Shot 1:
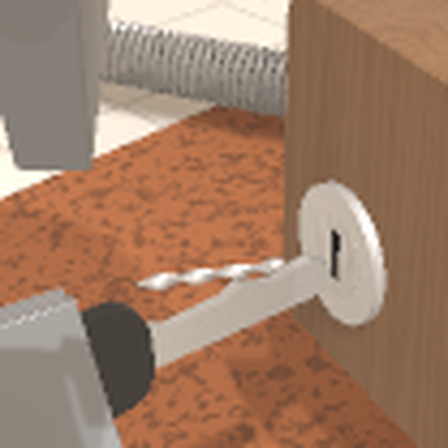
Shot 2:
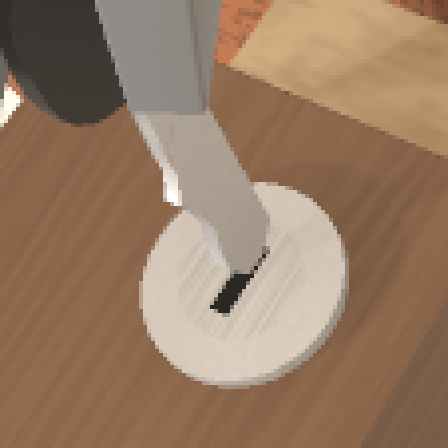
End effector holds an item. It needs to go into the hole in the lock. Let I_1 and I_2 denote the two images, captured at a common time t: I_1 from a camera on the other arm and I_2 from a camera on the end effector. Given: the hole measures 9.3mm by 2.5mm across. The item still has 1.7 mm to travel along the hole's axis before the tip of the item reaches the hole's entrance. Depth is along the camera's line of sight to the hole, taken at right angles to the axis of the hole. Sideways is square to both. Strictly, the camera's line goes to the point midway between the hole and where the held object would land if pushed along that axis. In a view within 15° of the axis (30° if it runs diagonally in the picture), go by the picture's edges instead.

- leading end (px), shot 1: (324, 265)
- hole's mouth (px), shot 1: (335, 255)
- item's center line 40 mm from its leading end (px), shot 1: (110, 360)
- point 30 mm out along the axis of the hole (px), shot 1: (170, 302)
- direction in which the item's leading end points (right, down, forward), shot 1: [0.83, -0.34, 0.44]
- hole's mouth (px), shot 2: (240, 278)
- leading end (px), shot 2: (247, 260)
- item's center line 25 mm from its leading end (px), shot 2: (167, 124)
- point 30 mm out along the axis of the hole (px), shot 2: (137, 147)
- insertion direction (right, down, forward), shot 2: [0.19, 0.51, 0.84]
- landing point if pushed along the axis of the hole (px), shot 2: (252, 267)
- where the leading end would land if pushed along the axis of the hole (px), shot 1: (333, 262)
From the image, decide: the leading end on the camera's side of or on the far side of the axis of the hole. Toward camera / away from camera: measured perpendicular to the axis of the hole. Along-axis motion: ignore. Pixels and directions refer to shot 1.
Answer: far side
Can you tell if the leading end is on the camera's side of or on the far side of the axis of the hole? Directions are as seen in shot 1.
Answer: far side
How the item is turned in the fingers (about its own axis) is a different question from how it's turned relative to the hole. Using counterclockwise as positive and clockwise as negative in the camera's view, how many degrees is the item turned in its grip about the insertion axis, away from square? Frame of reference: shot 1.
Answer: -32°
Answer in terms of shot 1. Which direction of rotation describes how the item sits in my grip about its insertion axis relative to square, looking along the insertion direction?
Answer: Clockwise
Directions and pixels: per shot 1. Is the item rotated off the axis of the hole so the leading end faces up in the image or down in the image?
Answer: up
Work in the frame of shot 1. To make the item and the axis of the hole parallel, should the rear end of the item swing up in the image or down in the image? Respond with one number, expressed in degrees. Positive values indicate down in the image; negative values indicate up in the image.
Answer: -7
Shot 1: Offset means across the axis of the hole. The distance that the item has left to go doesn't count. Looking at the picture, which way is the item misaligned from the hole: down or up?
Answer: Down
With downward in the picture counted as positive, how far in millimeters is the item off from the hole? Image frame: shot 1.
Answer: +1.1 mm
